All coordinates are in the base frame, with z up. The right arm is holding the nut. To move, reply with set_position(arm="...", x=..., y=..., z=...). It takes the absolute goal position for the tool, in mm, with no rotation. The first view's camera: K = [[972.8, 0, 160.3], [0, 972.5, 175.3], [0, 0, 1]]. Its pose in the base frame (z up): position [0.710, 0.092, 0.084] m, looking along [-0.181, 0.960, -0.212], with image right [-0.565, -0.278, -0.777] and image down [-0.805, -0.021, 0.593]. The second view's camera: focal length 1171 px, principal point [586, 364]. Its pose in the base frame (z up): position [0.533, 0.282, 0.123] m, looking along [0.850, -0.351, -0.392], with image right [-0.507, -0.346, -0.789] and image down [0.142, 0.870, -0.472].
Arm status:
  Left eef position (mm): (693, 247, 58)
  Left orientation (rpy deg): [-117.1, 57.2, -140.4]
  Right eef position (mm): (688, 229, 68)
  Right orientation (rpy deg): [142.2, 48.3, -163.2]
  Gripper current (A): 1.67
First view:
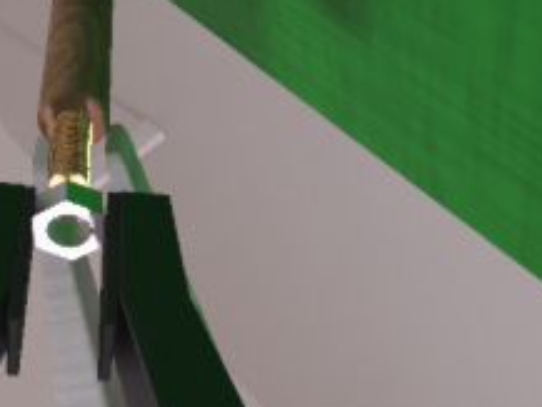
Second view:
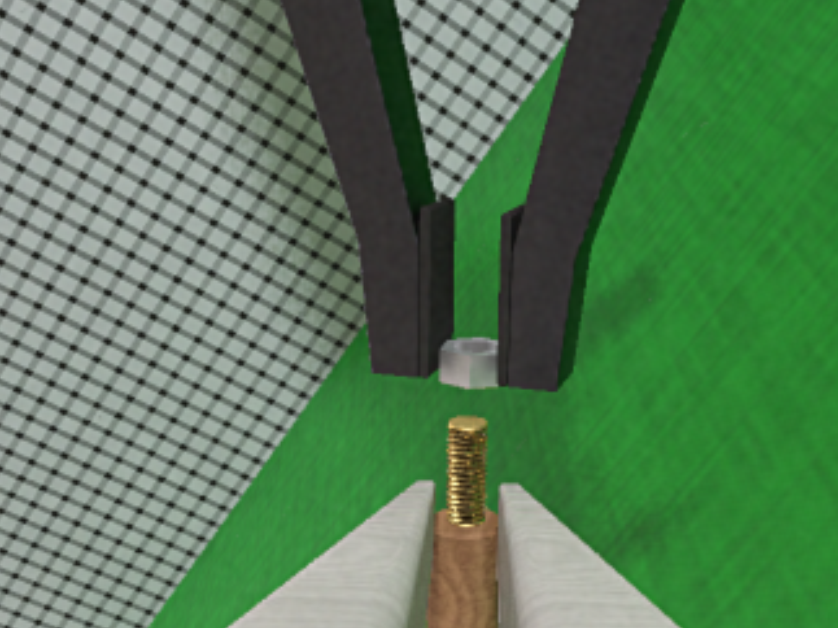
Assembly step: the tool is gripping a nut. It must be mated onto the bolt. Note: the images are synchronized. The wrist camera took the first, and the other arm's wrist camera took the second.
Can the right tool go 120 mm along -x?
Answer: set_position(arm="right", x=568, y=229, z=68)
